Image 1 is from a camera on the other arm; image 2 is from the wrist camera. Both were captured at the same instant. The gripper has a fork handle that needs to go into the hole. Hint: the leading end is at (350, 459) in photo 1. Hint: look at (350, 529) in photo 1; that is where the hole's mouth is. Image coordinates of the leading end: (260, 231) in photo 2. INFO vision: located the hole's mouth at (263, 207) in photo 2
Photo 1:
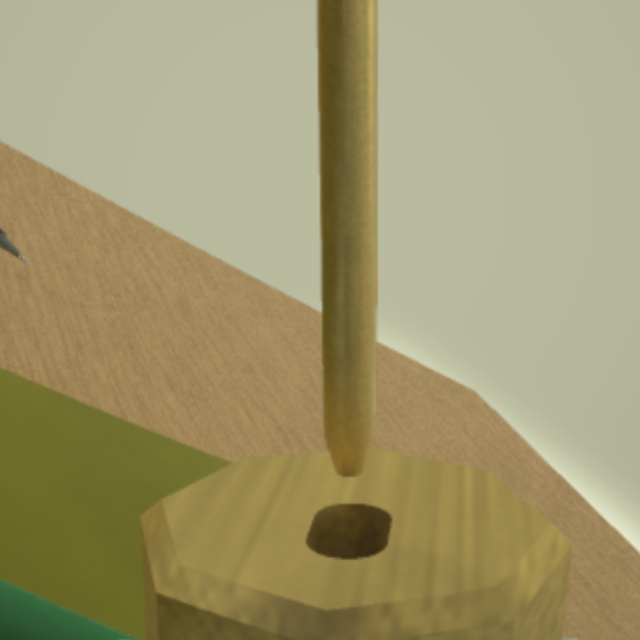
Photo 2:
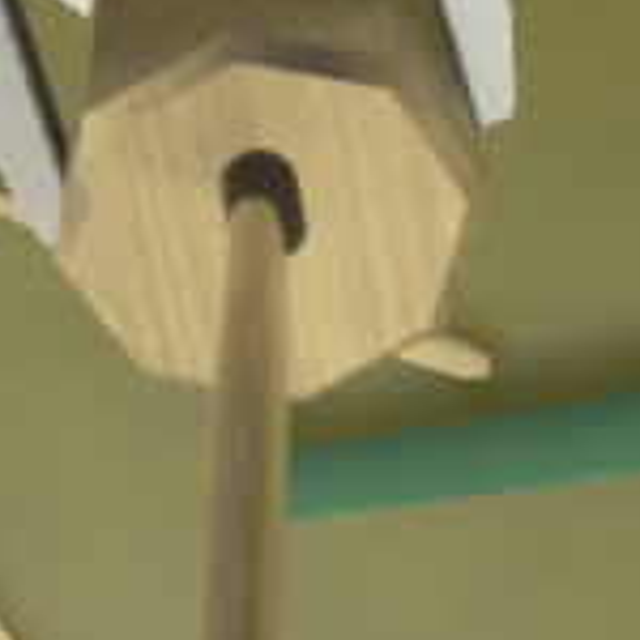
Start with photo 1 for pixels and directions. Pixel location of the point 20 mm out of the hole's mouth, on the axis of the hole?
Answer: (355, 299)

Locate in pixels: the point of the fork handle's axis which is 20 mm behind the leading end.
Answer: (349, 226)

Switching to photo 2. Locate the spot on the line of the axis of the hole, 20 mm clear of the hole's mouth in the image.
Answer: (269, 334)

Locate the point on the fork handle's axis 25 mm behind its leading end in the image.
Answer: (255, 341)

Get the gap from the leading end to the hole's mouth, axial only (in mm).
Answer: 7.1

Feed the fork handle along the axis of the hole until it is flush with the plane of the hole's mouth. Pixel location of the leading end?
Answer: (258, 189)

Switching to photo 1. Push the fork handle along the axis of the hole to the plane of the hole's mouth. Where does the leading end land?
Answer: (348, 538)

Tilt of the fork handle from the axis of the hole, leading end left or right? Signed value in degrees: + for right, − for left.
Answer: 1

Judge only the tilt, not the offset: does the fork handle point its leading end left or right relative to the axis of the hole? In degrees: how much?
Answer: 1° right

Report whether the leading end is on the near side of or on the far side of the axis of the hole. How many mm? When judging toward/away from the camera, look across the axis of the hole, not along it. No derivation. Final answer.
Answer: 1.8 mm to the near side

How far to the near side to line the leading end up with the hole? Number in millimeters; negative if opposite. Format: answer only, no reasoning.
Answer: -1.8

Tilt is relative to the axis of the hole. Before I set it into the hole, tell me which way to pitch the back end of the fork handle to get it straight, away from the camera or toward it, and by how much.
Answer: Away from the camera by 12°

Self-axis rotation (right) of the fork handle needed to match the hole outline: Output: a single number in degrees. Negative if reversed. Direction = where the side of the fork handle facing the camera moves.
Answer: -2
